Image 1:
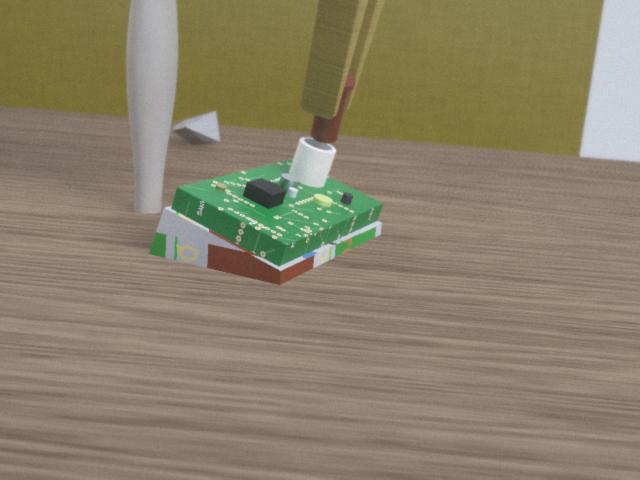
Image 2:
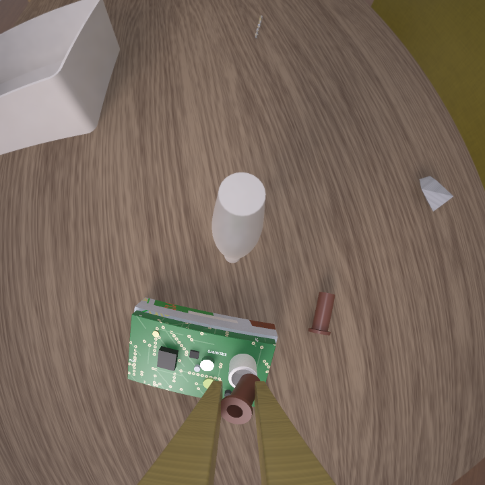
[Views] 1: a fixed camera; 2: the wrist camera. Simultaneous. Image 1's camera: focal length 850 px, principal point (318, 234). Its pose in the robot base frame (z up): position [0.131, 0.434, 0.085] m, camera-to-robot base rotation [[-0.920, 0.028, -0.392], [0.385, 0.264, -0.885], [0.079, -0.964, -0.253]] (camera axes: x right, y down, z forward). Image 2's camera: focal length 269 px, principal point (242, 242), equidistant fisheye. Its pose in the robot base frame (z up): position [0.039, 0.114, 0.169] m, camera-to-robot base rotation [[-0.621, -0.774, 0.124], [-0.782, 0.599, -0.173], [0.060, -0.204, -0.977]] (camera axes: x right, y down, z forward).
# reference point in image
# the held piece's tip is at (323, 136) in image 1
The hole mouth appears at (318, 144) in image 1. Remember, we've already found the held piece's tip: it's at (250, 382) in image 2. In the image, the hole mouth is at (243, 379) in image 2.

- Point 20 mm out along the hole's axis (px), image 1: (334, 96)
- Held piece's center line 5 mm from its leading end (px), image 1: (326, 124)
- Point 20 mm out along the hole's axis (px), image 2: (243, 402)
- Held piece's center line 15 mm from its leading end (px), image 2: (241, 398)
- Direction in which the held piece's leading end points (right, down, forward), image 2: [0.28, -0.01, 0.96]
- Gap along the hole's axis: 3.1 mm
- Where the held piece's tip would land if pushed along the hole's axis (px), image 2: (250, 379)
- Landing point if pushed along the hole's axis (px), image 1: (321, 143)
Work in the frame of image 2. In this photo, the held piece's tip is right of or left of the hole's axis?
Right
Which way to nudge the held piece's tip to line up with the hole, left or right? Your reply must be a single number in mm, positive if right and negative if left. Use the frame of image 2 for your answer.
-3.6
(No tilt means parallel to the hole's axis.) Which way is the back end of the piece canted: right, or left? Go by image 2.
It's canted left.
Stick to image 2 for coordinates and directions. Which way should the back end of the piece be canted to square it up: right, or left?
It should be canted right.
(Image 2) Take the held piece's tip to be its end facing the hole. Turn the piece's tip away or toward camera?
toward
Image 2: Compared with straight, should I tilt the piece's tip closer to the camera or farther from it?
Closer to the camera.
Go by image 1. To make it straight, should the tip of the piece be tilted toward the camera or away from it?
The tip should be tilted 16° toward the camera.
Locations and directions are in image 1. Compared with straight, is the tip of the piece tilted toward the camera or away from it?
The tip is tilted 16° away from the camera.
